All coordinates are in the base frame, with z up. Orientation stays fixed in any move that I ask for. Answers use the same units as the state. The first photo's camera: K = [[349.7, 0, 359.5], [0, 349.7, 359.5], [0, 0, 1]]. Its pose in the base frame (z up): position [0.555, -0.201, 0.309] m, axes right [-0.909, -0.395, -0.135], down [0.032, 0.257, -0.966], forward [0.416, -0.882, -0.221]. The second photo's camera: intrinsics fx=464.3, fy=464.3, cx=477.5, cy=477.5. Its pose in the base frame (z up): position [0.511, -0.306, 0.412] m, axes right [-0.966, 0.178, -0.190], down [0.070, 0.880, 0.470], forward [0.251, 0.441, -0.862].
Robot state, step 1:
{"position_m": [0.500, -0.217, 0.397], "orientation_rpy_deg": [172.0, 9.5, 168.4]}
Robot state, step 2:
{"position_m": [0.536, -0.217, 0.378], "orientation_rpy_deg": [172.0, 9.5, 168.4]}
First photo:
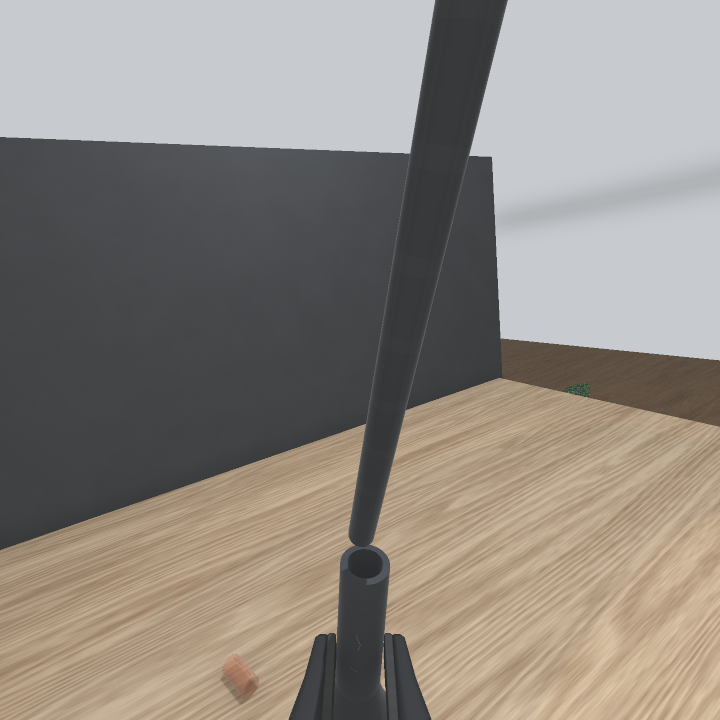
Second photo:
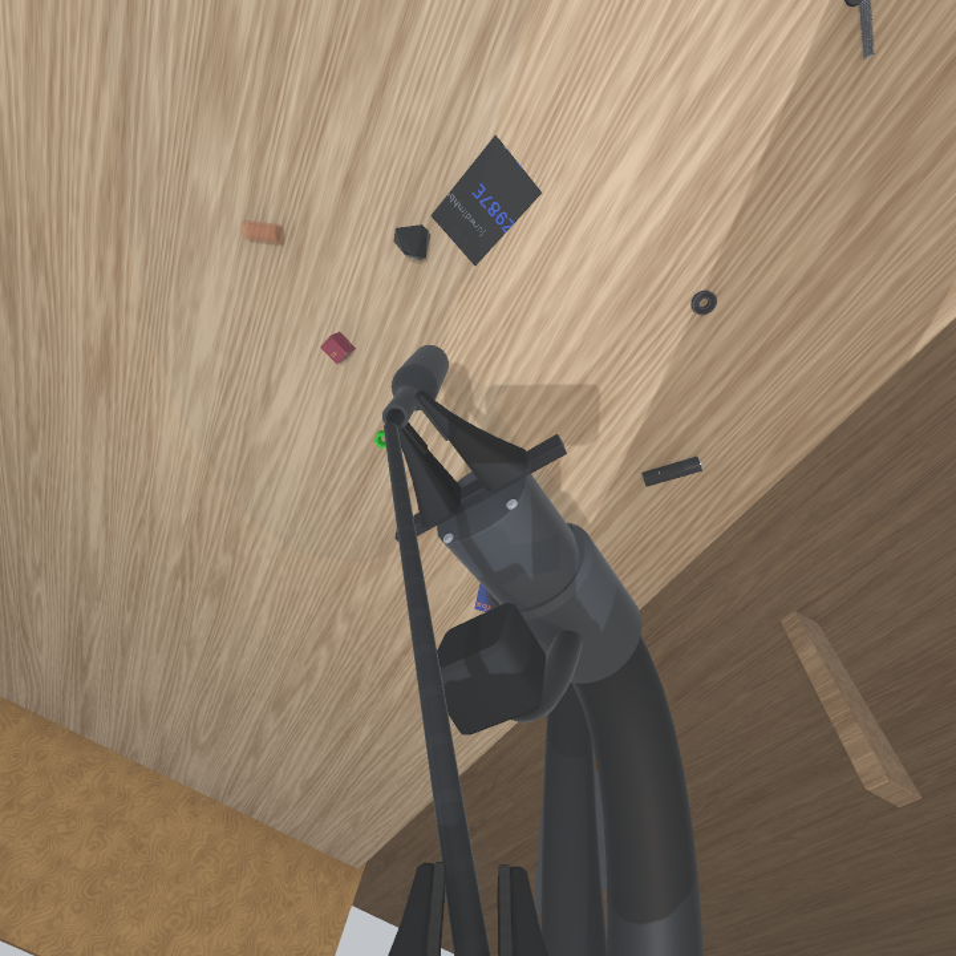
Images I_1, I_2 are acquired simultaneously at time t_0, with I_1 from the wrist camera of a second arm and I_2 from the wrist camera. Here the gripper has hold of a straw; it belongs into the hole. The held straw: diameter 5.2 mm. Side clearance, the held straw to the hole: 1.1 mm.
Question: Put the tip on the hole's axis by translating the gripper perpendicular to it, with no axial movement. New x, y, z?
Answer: [0.535, -0.219, 0.378]

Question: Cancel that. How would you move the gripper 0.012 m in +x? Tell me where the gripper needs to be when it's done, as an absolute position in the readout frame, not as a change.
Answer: [0.548, -0.217, 0.378]

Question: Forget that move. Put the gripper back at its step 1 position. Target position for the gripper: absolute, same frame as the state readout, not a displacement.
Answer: [0.500, -0.217, 0.397]
